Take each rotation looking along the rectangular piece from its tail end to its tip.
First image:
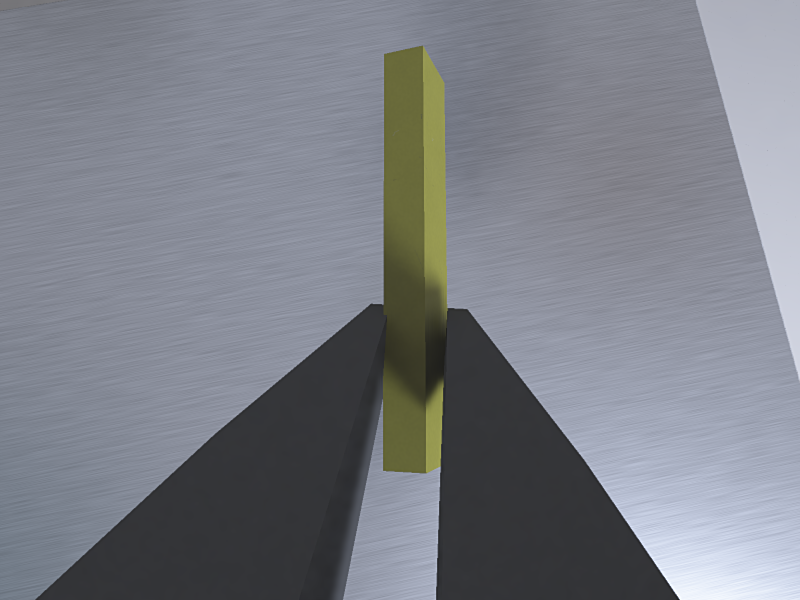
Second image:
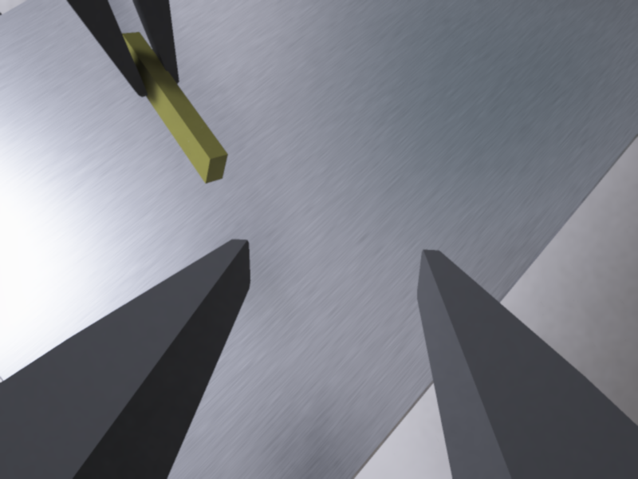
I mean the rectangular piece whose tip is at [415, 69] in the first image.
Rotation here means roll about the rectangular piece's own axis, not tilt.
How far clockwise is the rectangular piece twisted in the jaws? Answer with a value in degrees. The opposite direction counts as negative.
-16.8
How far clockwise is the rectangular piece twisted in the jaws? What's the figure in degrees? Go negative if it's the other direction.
-16.8
